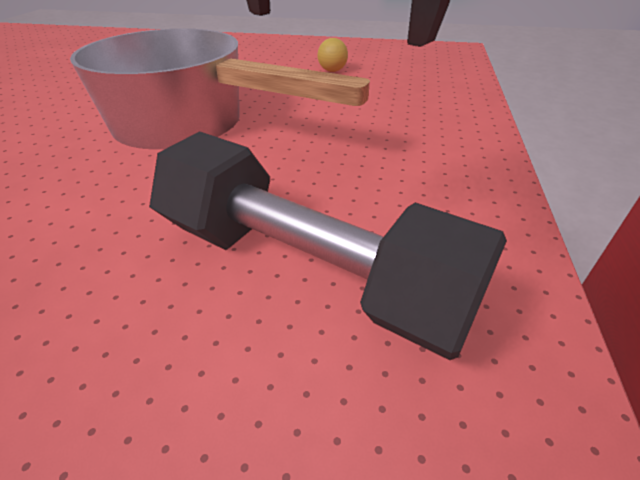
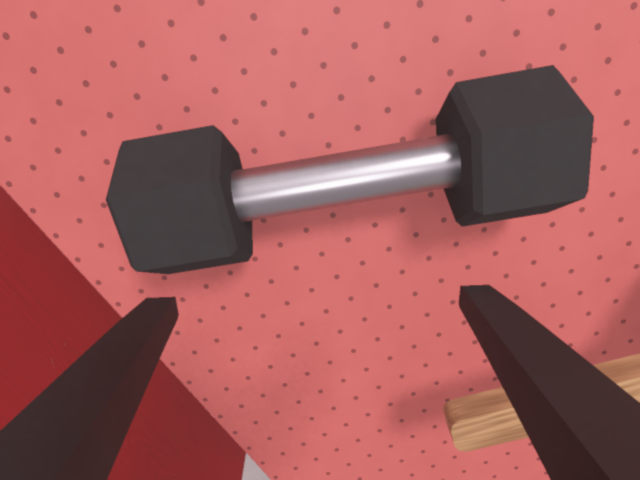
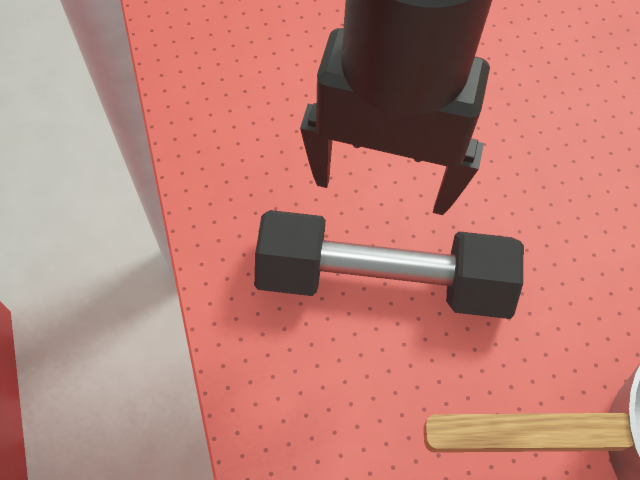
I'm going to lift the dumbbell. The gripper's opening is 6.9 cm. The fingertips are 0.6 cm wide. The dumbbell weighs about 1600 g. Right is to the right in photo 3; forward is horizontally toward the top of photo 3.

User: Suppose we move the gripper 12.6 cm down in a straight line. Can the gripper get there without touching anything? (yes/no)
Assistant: no
